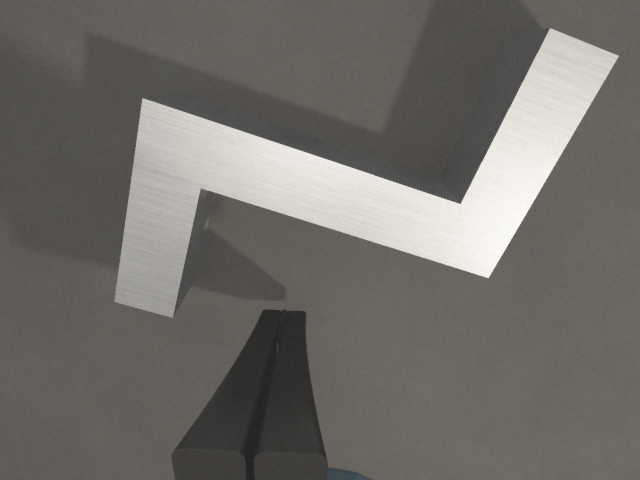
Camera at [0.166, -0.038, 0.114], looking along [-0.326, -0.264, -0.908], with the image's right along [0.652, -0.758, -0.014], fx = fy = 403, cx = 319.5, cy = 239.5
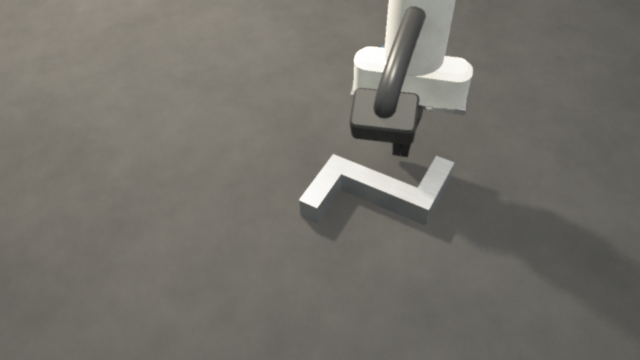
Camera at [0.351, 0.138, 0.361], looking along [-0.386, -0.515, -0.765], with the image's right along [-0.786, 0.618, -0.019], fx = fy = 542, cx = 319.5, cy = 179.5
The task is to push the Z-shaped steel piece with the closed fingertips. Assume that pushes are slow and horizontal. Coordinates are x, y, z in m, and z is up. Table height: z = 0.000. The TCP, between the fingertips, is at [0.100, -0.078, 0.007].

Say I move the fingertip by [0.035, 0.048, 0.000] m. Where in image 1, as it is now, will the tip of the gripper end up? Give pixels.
[223, 133]

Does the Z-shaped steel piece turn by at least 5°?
Yes
